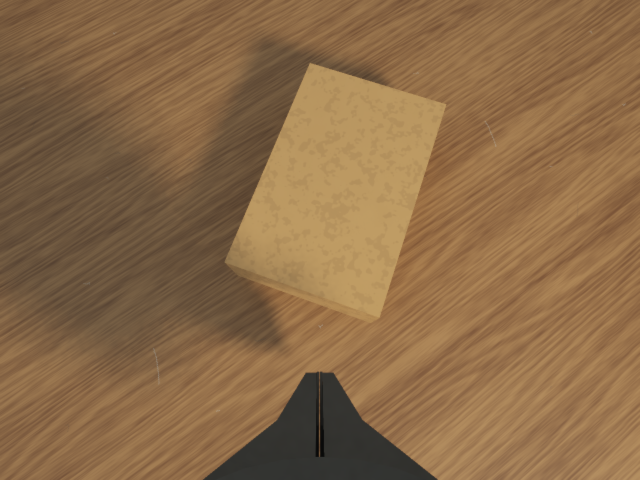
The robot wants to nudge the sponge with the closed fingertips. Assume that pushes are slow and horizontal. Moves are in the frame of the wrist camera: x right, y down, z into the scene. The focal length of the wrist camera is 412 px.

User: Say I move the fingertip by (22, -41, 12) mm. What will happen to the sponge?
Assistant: It slides, and turns counterclockwise by about 10° (seen from above).

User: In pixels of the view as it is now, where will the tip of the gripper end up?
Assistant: (370, 281)

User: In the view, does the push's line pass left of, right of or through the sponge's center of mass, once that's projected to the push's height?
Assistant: Right of it

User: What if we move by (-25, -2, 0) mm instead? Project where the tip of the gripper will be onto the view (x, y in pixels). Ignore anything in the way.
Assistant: (255, 384)
